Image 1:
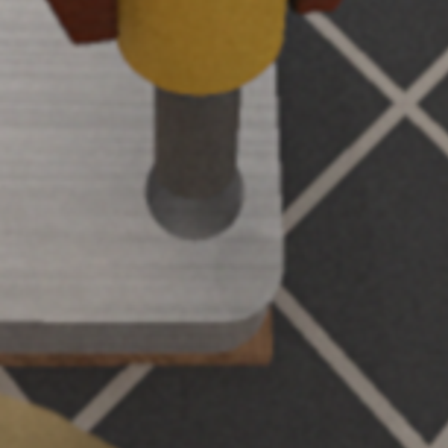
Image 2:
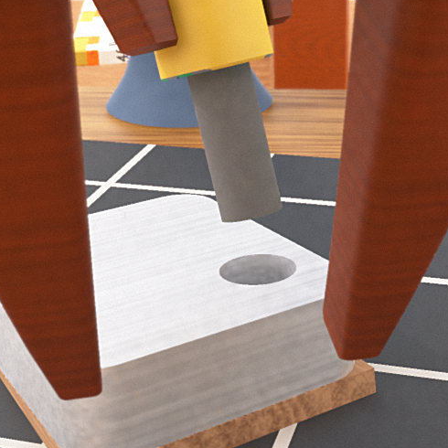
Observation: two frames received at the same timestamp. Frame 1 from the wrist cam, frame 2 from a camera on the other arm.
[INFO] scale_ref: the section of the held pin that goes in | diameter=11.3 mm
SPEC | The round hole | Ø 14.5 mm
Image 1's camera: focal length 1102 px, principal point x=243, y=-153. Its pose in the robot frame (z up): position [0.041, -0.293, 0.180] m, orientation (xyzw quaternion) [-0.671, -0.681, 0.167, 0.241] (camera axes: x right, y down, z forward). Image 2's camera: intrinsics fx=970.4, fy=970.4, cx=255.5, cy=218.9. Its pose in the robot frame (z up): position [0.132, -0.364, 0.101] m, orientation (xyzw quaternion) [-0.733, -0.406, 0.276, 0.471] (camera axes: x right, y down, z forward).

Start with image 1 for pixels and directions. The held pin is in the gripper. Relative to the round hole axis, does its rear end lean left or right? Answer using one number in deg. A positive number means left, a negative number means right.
5

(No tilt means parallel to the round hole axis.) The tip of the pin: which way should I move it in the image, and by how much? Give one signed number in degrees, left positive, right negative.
5°
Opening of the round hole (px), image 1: x=195, y=190
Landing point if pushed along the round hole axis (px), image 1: x=190, y=193
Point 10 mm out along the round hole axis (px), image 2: x=254, y=218
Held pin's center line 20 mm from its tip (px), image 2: x=226, y=105
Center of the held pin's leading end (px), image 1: x=195, y=163
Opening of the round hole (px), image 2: x=257, y=269
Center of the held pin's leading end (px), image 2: x=252, y=213
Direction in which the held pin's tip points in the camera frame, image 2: [0.23, 0.96, 0.16]
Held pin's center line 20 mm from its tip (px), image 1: x=198, y=66
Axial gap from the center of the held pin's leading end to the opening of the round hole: 11.1 mm

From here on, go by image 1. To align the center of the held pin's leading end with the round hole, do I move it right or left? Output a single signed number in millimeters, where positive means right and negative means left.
0.6
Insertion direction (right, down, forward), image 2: [0.06, 0.94, 0.35]

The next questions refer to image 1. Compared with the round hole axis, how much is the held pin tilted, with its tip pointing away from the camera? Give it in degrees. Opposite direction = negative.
-13

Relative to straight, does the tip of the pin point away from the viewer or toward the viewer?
toward
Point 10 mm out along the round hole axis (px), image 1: x=200, y=163
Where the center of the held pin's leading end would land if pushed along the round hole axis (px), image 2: x=255, y=270
